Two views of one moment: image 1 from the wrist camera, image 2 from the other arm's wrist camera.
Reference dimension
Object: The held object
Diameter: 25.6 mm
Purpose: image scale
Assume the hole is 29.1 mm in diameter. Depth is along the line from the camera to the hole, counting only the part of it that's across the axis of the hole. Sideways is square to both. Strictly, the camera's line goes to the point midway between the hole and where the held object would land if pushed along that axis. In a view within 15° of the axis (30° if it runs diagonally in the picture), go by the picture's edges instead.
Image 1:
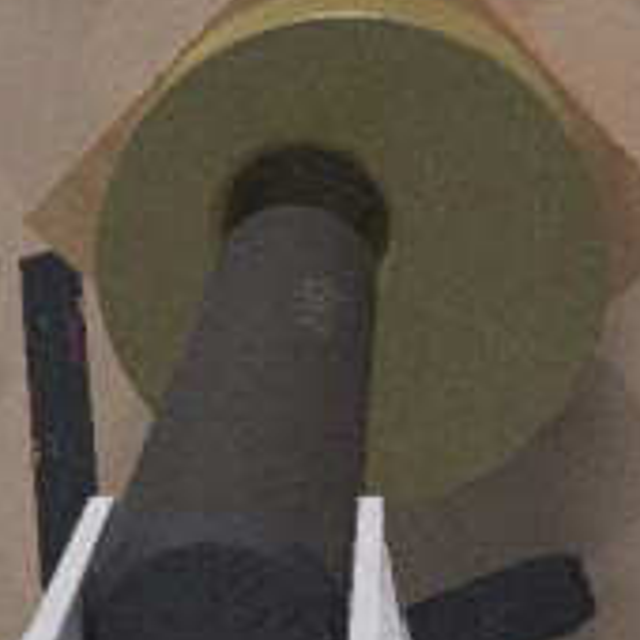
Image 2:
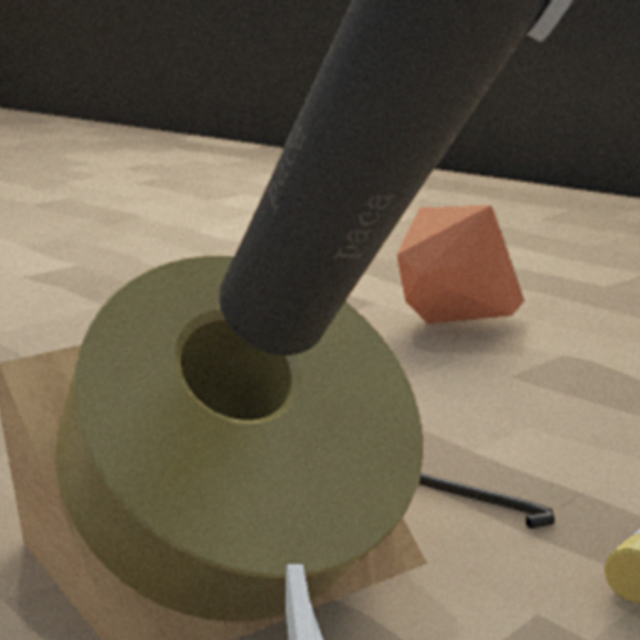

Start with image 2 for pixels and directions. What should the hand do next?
It's lined up and straight, so push it straight in.
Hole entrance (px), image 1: [304, 233]
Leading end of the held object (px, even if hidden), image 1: [296, 280]
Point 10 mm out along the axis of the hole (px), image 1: [300, 250]
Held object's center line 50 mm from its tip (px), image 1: [268, 405]
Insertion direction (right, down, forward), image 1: [0.00, -0.43, 0.90]
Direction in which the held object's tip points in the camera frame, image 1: [0.00, -0.43, 0.90]
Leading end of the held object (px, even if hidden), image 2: [270, 311]
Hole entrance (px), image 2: [239, 365]
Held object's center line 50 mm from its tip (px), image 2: [363, 146]
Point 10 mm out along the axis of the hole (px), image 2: [252, 342]
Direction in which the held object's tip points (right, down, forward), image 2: [-0.29, 0.38, 0.88]
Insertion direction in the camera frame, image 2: [-0.29, 0.38, 0.88]
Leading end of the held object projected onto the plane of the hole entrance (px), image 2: [239, 367]
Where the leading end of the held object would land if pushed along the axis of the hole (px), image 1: [306, 237]
